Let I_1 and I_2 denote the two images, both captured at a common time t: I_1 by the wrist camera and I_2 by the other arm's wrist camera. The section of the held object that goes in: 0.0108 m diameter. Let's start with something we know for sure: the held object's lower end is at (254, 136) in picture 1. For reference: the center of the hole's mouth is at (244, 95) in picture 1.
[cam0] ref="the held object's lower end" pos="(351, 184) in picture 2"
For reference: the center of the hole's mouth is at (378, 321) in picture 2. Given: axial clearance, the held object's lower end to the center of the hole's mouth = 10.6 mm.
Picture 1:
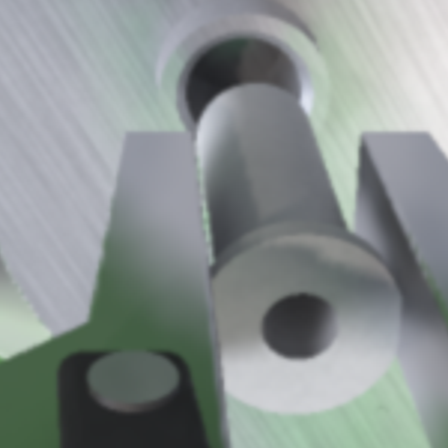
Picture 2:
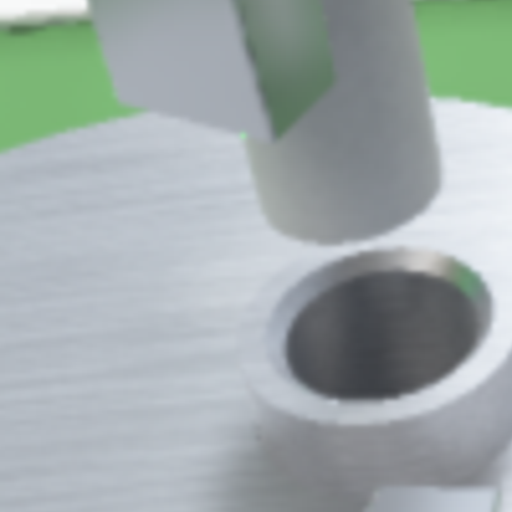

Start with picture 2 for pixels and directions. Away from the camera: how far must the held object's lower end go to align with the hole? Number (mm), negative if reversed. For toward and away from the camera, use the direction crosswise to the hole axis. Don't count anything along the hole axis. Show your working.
Picture 2: tip at (351, 184), hole at (378, 321)
Picture 1: tip at (254, 136), hole at (244, 95)
Let g be the gap along the axis, d the offset away from picture 2's camera, and s the offset to the right in picture 2
s ≈ 0.1 mm
In picture 2 it looks 8.0 mm out along the axis: 0.76 g + 0.65 d = 8.0
In picture 1 it looks 0.1 mm across the axis (right is positive): -0.9 d - 0.44 s = 0.1
Solving: g = 10.7 mm, d = -0.2 mm
=> 0.2

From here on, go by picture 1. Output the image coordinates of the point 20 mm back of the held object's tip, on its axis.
(279, 241)

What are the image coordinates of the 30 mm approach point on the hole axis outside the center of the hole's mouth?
(277, 239)

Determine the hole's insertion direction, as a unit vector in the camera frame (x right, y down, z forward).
[-0.01, -0.35, 0.94]

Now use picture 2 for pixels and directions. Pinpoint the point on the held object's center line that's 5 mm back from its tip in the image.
(335, 114)

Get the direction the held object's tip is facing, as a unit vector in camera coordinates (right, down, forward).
[0.07, 0.73, 0.68]

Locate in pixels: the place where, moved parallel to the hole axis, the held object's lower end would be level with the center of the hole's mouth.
(381, 322)

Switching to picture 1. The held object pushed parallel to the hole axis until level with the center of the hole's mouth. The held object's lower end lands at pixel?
(244, 94)
